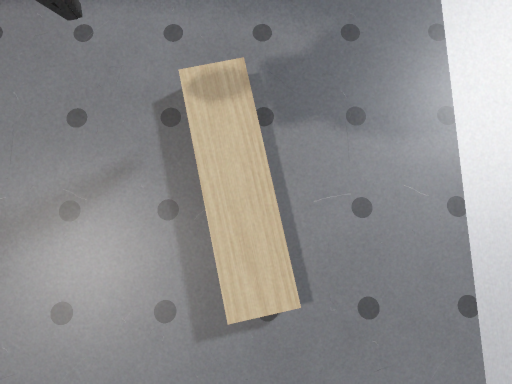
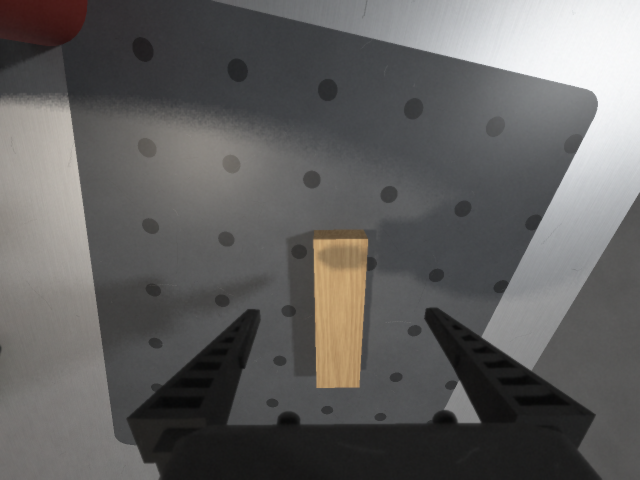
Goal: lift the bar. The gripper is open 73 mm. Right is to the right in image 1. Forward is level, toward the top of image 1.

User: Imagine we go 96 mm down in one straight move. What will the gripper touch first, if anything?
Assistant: The table
